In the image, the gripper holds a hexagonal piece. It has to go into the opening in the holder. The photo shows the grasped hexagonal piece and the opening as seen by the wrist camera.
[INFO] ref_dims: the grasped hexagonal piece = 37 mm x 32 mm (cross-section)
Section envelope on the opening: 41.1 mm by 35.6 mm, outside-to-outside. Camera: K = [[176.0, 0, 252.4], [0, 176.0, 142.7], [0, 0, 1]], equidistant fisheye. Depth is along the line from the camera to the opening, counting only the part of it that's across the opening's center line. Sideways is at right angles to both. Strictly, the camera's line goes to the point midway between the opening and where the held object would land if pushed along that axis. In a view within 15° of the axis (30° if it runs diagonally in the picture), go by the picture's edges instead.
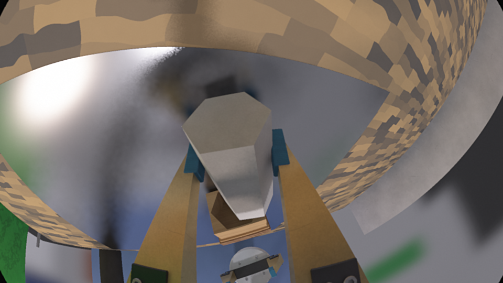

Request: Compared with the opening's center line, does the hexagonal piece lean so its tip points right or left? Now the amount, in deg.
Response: right, 1.0 degrees
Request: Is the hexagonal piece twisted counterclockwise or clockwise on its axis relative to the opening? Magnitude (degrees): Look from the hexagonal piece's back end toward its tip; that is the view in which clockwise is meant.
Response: clockwise, 9.9 degrees
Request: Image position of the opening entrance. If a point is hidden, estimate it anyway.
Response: [233, 206]
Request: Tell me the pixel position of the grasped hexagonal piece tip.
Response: [249, 198]
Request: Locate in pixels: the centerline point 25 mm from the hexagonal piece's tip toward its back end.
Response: [244, 184]
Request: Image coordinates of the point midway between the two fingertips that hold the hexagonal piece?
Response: [236, 139]
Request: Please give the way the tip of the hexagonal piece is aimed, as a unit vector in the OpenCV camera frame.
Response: [0.10, 0.64, 0.77]
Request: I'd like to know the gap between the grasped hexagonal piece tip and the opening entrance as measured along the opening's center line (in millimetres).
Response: 11 mm
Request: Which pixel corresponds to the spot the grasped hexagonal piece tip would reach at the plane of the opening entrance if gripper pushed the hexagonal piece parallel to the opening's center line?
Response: [250, 203]
